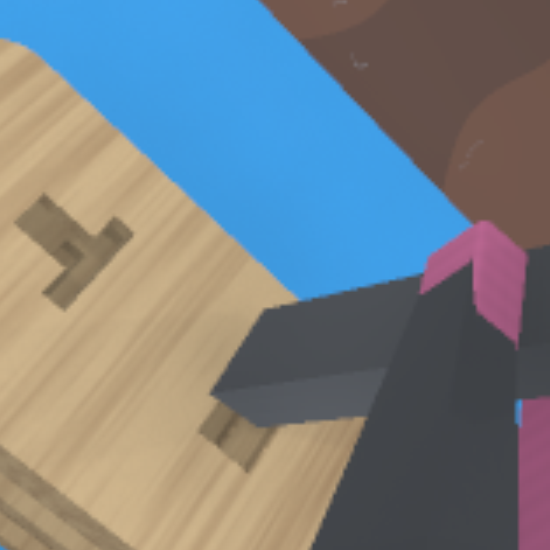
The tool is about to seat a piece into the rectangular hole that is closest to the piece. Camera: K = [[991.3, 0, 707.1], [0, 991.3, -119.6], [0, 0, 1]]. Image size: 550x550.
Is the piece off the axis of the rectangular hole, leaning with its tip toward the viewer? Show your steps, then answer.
Tip at [259, 367]
50 mm back along its center line: [475, 331]
If it were straight, that would be at [490, 299]
The difference has a component of 19.1 px toward the viewer
At about 6.33 px/mm, that's 19.1 / 6.33 = 3.0 mm
Its rear end leans asin(3.0 / 50) = 3° that way, so its tip points away from the viewer
Answer: no
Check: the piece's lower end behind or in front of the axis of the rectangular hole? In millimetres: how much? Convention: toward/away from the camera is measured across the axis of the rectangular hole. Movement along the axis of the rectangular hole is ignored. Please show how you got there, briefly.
Tip at [259, 367], rectangular hole at [255, 406]
Gap along the axis ≈ 0.7 mm
Pushed straight in, it lands at [256, 368]
Its miss has a component of 4.5 px away from the viewer
Scale that way ≈ 6.59 px/mm
Offset = 4.5 / 6.59 = 0.7 mm
Answer: behind, 0.7 mm
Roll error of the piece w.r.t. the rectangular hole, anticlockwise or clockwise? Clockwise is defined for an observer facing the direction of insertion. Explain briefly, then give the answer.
Across its tip, its midline runs from [234, 407] to [282, 329]
Matched to the rectangular hole, that would run from [231, 405] to [285, 331]
So it's rolled about 5° anticlockwise
Answer: anticlockwise
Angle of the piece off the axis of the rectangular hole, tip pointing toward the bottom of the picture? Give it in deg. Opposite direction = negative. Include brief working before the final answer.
Tip at [259, 367]
50 mm back along its center line: [475, 331]
If it were straight, that would be at [490, 299]
The difference has a component of 26.8 px toward the bottom of the picture
At about 8.74 px/mm, that's 26.8 / 8.74 = 3.1 mm
Its rear end leans asin(3.1 / 50) = 4° that way, so its tip points toward the top of the picture
Answer: -4
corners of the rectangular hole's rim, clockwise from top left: [260, 345], [304, 385], [250, 471], [201, 430]
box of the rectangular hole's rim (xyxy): [201, 345, 304, 471]
